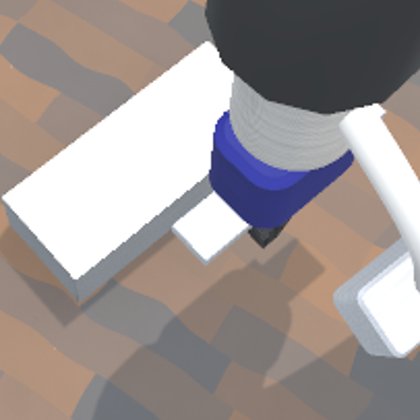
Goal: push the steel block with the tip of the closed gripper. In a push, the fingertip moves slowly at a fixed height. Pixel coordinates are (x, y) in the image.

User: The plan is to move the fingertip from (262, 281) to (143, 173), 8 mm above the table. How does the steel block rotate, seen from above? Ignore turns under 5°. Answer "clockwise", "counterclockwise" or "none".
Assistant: none
